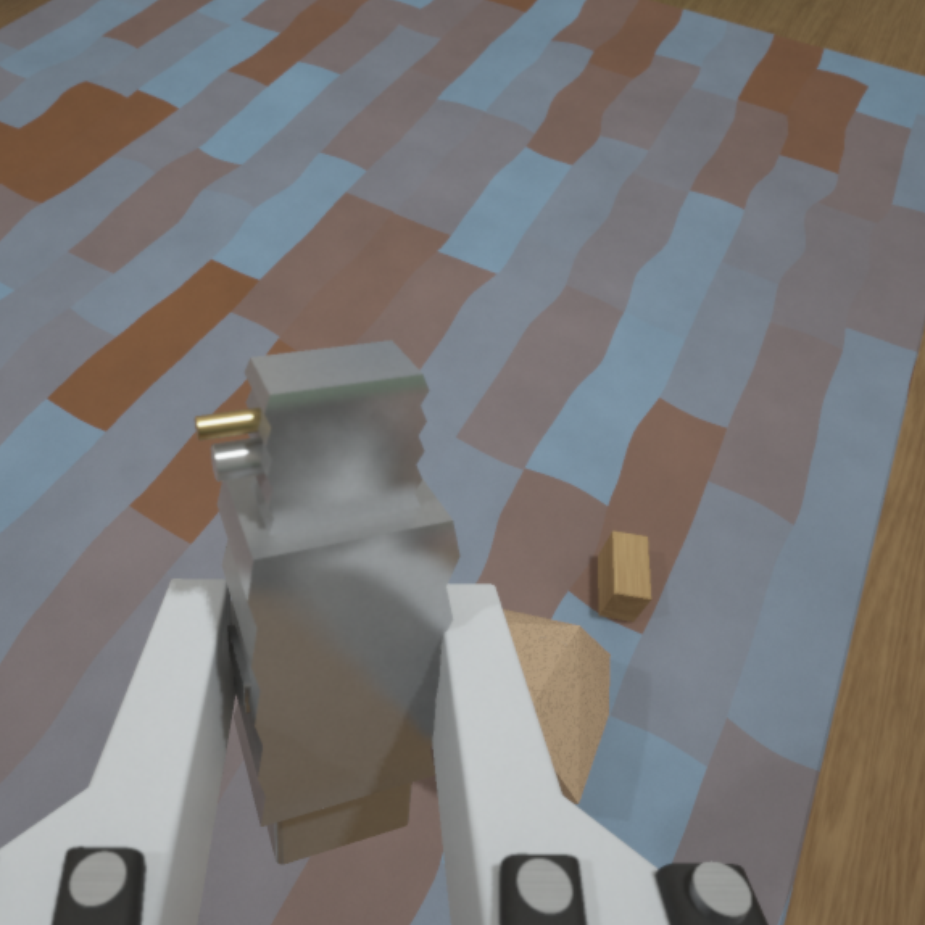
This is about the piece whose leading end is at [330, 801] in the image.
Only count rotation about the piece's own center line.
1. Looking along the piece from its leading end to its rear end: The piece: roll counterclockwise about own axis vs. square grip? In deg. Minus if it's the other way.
-19

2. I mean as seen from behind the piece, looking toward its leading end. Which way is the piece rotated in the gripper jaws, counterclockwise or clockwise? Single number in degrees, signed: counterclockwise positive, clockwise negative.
19
